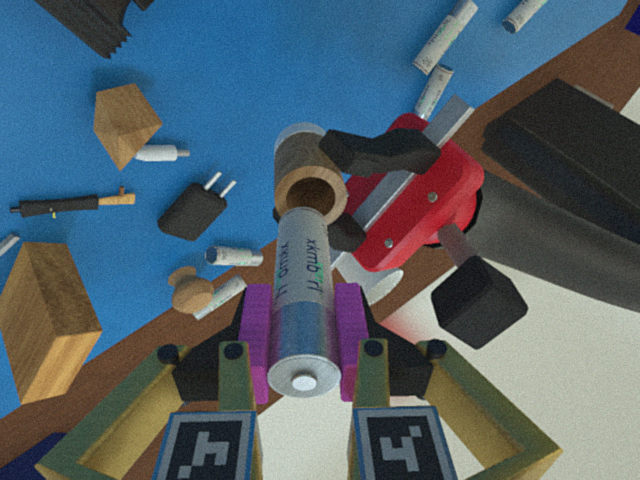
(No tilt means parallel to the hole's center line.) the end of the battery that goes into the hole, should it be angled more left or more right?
left
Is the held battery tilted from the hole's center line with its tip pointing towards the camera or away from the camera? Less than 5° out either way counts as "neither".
neither
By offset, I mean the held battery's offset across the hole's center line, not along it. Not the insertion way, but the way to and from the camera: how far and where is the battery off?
7 mm too far from the camera
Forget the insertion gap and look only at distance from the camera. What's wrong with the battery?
Too far from the camera.
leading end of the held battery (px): x=302, y=226
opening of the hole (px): x=310, y=199
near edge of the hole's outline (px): x=308, y=177
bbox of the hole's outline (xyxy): [286, 177, 335, 220]
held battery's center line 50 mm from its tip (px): x=303, y=330
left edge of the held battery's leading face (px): x=278, y=229
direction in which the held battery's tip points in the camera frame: [-0.03, -0.60, 0.80]
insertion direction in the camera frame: [-0.09, -0.61, 0.79]
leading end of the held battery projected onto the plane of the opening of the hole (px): x=301, y=216
